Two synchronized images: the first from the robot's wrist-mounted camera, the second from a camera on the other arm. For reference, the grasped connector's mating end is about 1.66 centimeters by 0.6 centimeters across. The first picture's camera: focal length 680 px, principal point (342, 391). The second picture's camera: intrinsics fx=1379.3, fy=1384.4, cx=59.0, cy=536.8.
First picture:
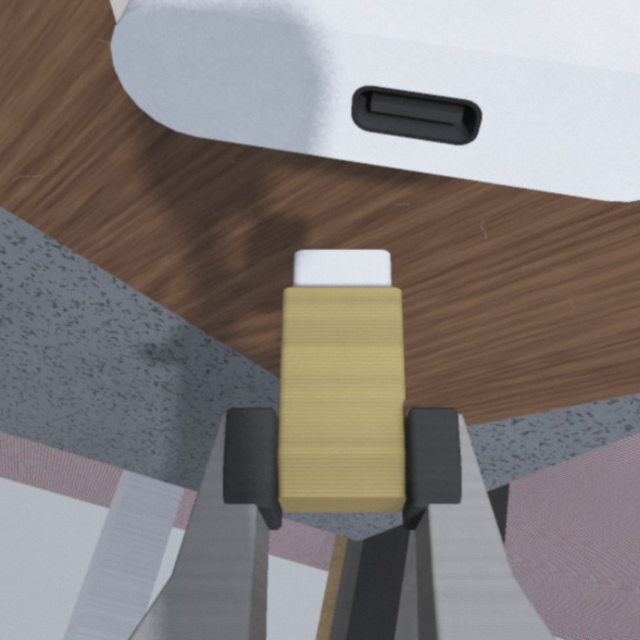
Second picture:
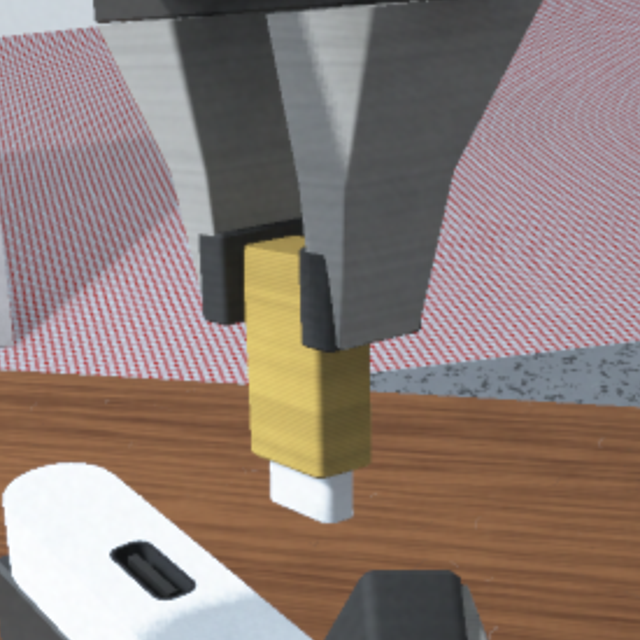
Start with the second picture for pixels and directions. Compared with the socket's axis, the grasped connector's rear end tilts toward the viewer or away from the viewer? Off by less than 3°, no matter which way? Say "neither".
away
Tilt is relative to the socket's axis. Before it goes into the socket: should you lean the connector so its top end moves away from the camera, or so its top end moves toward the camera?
toward
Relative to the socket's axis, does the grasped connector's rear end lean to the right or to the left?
left
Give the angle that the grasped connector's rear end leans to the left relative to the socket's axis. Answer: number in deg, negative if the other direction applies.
2
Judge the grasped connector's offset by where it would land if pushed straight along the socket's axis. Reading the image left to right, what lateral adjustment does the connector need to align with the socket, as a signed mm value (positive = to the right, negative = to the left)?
-26.7 mm
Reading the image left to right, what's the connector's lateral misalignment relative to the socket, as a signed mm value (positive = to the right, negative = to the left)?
+26.7 mm
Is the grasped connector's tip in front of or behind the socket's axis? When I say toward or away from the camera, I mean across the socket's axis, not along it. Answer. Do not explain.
behind
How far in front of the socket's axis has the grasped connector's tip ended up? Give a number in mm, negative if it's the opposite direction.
-7.1
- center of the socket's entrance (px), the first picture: (415, 116)
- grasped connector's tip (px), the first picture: (342, 258)
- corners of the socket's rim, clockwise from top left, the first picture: (357, 87), (479, 106), (470, 143), (355, 125)
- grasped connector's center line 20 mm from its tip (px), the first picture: (342, 362)
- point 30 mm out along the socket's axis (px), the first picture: (382, 283)
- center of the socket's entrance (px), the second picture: (152, 569)
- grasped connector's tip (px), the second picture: (311, 508)
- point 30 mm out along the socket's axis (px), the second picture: (143, 411)
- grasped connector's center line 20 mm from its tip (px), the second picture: (308, 392)
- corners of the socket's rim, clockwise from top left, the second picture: (109, 552), (142, 540), (196, 587), (162, 601)
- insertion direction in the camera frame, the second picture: [0.08, 0.84, 0.54]
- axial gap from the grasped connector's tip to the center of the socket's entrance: 7.1 mm
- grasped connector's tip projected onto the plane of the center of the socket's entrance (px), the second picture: (310, 543)
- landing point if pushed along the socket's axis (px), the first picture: (349, 227)
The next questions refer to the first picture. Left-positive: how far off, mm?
6.5 mm
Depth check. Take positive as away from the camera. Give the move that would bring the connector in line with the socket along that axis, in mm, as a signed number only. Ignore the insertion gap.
-26.9
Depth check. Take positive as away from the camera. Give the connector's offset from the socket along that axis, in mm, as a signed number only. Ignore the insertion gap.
+26.9
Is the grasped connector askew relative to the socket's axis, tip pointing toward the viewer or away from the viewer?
toward
